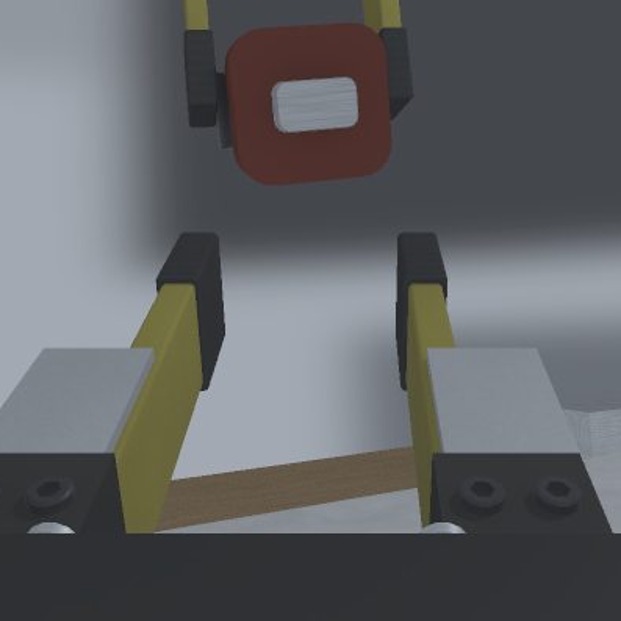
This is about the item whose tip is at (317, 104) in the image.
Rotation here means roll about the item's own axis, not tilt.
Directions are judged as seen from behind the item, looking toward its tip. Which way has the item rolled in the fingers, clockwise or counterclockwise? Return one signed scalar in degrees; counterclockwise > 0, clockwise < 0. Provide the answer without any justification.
-3
